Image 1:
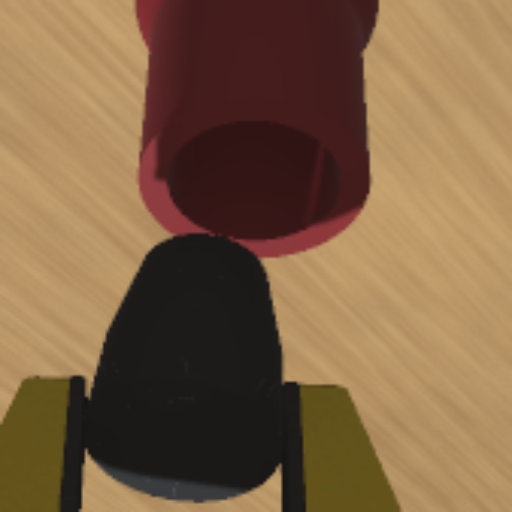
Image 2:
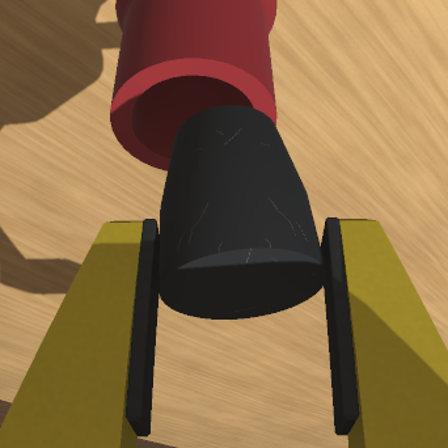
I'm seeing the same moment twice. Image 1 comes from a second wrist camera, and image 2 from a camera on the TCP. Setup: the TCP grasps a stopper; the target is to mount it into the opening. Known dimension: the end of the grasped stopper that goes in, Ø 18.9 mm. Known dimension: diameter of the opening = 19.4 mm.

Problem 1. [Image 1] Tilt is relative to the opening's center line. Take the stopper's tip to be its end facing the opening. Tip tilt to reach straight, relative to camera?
4.1° toward the camera.
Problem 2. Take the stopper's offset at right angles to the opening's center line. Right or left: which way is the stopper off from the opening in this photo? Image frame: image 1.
It's off to the left.
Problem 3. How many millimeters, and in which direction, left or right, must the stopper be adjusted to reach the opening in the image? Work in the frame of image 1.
5.2 mm, right
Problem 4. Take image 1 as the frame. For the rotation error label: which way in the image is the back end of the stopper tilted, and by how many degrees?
Left, 3.8°
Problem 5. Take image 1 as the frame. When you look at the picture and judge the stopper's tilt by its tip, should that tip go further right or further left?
The tip should go further left.
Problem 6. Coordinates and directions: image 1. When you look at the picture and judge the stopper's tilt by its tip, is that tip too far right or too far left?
The tip is too far right.
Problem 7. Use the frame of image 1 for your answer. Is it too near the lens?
No
